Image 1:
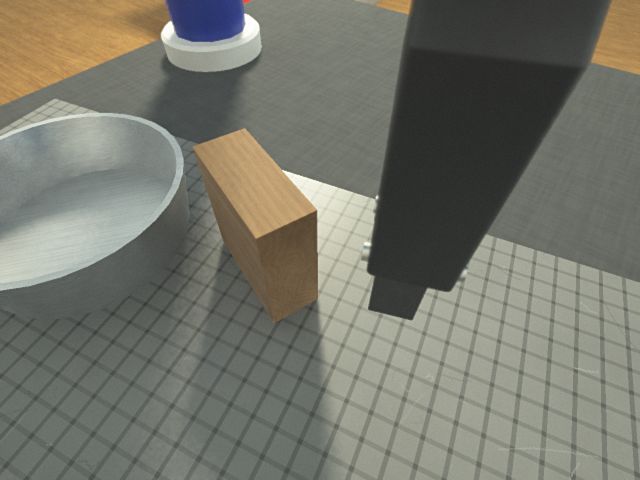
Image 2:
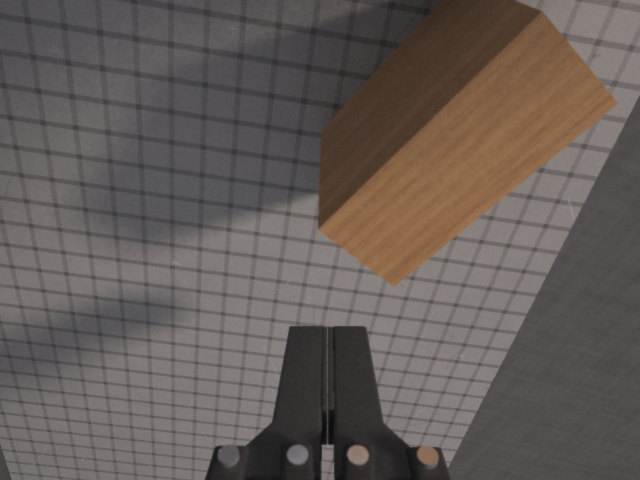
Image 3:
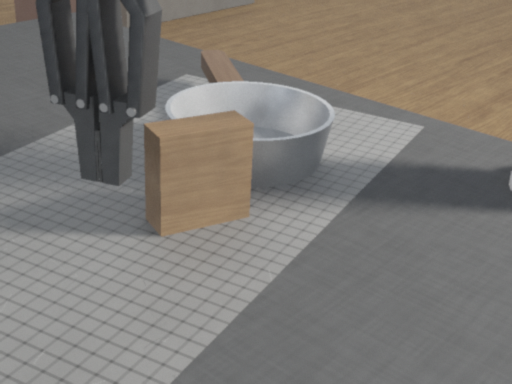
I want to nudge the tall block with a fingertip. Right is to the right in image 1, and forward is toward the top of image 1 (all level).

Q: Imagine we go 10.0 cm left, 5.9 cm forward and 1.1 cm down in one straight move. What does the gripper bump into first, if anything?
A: The tall block
